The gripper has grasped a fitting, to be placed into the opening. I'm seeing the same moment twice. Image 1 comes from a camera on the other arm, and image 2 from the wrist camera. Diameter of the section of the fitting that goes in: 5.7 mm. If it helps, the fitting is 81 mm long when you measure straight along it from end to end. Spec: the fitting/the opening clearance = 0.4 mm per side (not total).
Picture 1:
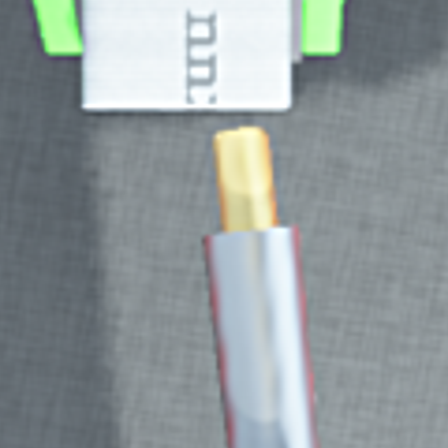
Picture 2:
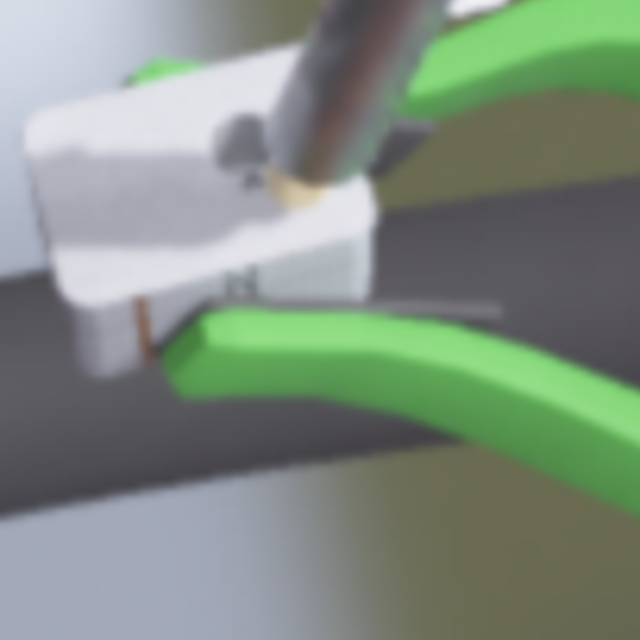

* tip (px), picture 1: (239, 132)
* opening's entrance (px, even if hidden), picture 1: (172, 102)
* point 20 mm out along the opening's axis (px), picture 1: (174, 291)
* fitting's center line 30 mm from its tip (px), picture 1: (271, 428)
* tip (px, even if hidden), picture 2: (295, 184)
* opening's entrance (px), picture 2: (242, 141)
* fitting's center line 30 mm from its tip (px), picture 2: (373, 32)
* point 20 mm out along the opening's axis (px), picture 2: (238, 30)
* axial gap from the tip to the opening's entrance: 2.8 mm
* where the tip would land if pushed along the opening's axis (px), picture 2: (295, 198)
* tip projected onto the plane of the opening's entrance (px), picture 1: (239, 104)
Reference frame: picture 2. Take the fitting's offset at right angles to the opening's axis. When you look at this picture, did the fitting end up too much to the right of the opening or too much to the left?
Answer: right
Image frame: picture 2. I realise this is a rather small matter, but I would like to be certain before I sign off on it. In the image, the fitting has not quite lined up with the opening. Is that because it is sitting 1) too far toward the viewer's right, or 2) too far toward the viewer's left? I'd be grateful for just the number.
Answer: 1
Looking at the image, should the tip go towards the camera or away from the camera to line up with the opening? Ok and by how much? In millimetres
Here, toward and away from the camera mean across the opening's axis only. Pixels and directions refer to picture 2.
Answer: away, 6.0 mm
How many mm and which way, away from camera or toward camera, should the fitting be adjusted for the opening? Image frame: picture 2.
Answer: 6.0 mm away from the camera.
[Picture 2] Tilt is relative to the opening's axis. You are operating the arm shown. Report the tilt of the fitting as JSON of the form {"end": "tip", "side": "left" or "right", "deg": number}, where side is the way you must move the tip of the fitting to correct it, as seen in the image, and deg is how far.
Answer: {"end": "tip", "side": "right", "deg": 12}
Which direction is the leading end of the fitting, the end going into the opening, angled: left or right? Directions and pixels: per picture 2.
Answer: left
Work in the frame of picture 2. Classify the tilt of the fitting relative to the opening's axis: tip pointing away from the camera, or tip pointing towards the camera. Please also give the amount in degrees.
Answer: away, 3°
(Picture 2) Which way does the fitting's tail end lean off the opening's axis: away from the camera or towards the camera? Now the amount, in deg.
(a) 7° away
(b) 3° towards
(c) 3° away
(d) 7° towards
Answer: b
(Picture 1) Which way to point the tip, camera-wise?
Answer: Toward the camera.
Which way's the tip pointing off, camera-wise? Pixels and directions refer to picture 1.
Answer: Away from the camera.
